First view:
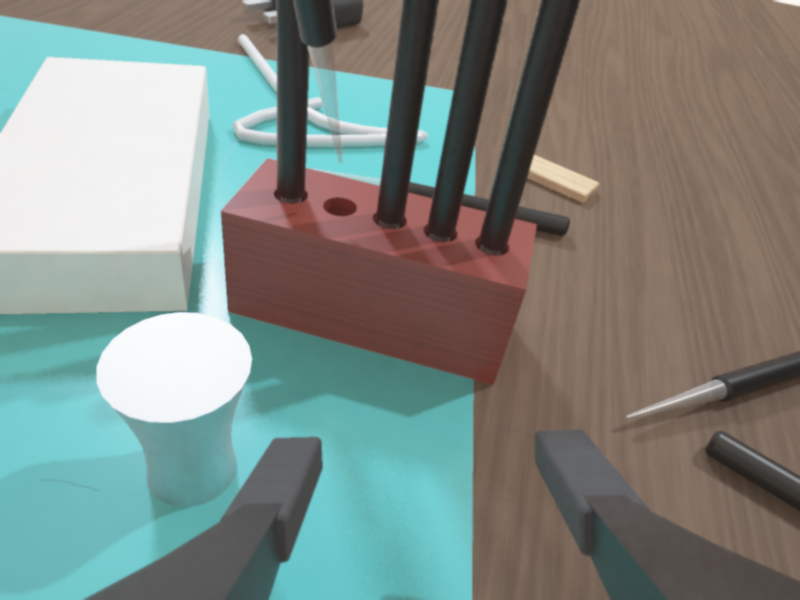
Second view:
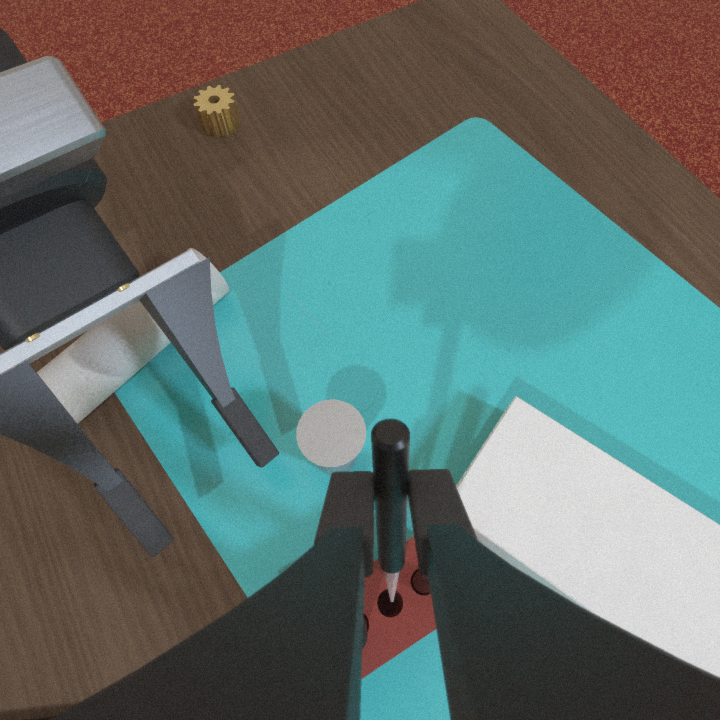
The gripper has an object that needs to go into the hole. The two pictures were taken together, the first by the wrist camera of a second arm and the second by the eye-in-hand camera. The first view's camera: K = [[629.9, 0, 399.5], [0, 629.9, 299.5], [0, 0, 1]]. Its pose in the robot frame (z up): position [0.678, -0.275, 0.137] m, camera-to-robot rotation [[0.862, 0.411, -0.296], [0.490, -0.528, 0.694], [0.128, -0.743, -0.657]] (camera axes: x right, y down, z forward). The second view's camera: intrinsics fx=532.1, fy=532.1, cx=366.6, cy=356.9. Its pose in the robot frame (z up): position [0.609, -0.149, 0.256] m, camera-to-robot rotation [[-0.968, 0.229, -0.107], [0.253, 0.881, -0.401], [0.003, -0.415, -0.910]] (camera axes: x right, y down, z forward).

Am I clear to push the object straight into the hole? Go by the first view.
Not yet. Tilt the object's tail end 11° to the right and 14° further from the camera, pivoting on its tip. Then push it straight in.
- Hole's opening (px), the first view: [340, 206]
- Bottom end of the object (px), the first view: [340, 162]
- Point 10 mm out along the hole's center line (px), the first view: [342, 175]
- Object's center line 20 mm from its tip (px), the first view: [330, 100]
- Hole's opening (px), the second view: [390, 603]
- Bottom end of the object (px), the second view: [392, 600]
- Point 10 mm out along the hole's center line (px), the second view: [391, 603]
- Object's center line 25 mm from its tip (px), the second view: [391, 574]
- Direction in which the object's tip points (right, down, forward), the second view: [0.04, 0.66, 0.75]
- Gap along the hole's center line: 14.5 mm
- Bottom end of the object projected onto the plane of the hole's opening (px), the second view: [390, 600]
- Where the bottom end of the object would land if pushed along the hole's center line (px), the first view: [337, 207]
